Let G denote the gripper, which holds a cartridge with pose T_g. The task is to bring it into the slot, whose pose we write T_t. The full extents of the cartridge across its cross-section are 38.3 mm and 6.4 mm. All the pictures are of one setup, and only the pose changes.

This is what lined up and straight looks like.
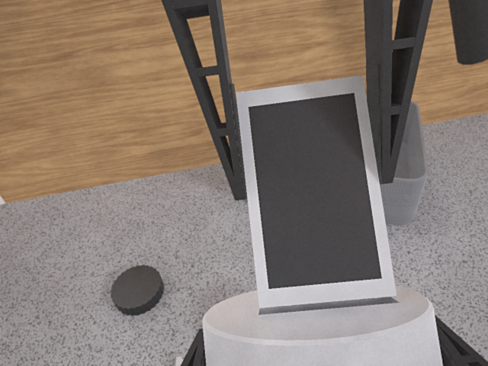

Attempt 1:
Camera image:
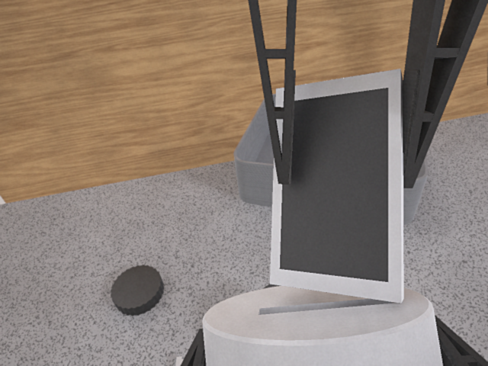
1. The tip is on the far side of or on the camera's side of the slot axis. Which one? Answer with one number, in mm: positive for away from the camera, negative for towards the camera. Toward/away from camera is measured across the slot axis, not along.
3.4

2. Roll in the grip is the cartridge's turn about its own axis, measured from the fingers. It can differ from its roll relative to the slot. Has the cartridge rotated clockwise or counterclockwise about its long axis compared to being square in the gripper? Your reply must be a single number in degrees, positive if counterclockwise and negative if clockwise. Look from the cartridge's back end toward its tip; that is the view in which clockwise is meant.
-25

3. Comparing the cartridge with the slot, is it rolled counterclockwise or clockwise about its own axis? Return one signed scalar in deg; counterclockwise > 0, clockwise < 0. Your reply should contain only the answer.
-25

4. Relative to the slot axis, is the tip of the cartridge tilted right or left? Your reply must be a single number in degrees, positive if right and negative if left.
-8

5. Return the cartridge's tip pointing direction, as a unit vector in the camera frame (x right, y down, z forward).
[-0.04, 0.99, -0.10]

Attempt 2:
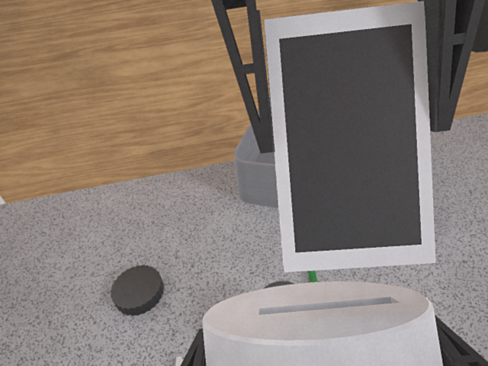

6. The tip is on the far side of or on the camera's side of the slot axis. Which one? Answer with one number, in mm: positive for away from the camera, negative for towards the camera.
-7.3

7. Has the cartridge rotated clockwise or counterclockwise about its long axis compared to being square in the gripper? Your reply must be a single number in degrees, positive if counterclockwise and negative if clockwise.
0

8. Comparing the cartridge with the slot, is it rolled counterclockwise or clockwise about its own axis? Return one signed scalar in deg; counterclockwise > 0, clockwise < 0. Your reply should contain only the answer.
0

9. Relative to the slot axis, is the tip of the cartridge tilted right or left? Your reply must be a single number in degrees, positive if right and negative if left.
-4

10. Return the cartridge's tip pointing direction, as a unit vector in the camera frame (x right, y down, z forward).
[0.09, 0.99, 0.08]

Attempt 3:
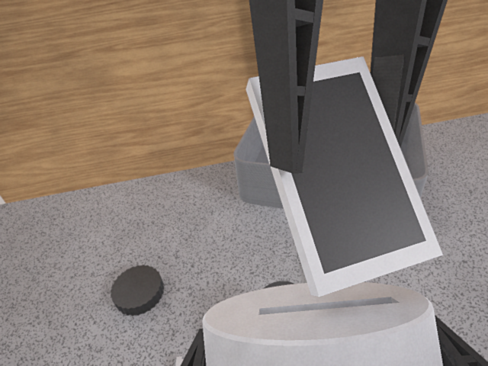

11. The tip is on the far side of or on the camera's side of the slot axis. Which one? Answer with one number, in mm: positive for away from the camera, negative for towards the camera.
-0.9

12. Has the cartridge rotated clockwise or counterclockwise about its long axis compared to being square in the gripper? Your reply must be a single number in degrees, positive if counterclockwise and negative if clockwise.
-20

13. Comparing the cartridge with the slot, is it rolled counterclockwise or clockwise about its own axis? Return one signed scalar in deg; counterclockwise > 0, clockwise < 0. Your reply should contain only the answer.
14

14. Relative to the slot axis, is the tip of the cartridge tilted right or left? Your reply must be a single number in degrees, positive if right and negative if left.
11

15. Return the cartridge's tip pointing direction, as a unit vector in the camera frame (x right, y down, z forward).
[0.28, 0.94, -0.20]

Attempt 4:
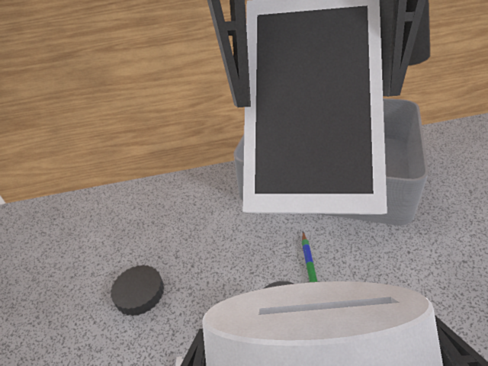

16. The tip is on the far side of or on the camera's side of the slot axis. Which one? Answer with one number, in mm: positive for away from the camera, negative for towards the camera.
-6.6

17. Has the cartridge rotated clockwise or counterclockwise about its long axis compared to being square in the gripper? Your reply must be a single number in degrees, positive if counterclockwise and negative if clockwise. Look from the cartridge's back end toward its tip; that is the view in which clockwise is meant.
-14

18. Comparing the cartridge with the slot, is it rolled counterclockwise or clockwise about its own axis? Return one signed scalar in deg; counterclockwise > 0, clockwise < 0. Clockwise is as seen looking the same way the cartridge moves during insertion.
-4

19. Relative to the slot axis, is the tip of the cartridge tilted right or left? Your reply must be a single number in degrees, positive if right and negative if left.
-7

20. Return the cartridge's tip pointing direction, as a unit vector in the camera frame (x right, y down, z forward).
[-0.02, 0.99, -0.13]

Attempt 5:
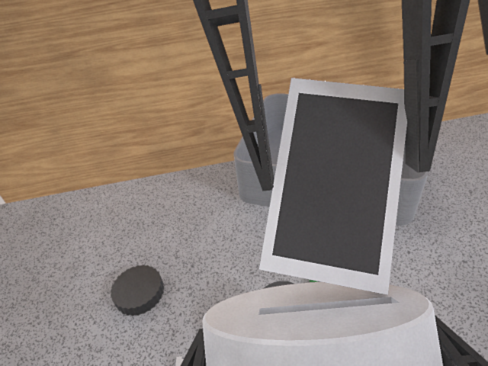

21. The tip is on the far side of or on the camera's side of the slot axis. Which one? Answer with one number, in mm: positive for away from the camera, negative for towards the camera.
6.5

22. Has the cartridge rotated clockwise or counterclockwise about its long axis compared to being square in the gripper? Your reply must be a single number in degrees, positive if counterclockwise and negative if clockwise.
1

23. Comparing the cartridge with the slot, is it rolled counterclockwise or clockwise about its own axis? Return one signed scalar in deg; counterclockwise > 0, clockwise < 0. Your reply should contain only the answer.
-3

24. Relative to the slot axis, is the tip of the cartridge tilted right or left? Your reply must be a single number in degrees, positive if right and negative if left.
-16

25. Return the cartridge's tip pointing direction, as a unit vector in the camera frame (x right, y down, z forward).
[-0.18, 0.97, -0.15]

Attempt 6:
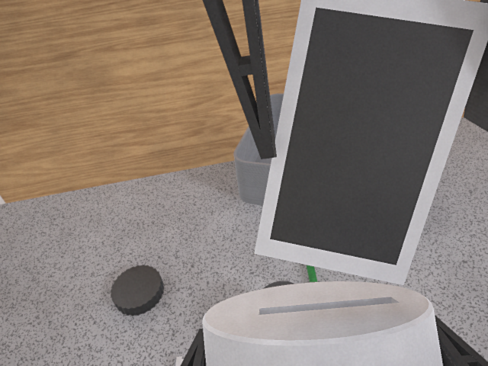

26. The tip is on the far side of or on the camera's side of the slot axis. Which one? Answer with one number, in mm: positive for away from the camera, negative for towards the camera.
-10.0

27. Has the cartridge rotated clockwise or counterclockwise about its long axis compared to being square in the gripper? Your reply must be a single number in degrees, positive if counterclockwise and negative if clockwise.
-3

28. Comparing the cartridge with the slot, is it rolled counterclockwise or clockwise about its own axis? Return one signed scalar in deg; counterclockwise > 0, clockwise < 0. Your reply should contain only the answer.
-3

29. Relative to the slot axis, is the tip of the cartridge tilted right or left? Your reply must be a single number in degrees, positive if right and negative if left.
-19

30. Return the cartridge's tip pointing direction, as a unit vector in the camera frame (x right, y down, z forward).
[-0.16, 0.94, 0.30]

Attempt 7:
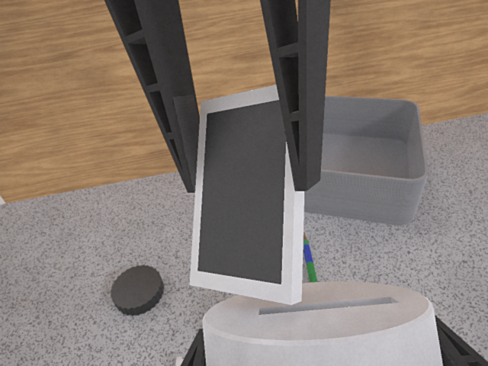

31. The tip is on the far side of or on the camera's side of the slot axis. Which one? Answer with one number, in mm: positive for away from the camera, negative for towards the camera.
5.7

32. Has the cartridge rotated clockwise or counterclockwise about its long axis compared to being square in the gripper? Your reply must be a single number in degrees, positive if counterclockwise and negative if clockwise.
0

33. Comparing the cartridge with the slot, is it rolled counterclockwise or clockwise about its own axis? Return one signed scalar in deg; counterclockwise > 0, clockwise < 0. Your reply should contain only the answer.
-30

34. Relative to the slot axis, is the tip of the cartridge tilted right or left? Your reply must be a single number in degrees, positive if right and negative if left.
-9

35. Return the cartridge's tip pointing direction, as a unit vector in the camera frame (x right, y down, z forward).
[-0.05, 0.99, -0.11]
